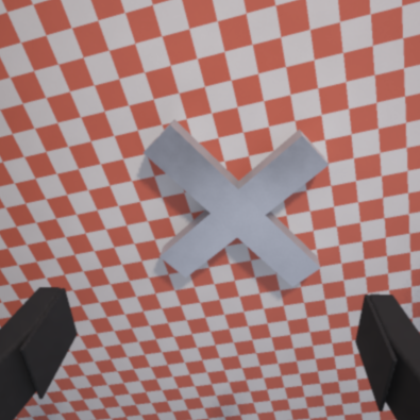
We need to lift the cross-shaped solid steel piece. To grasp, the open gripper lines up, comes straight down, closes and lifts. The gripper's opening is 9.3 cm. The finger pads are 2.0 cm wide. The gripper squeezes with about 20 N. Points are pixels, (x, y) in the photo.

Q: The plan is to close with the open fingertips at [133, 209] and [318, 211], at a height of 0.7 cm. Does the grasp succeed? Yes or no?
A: Yes
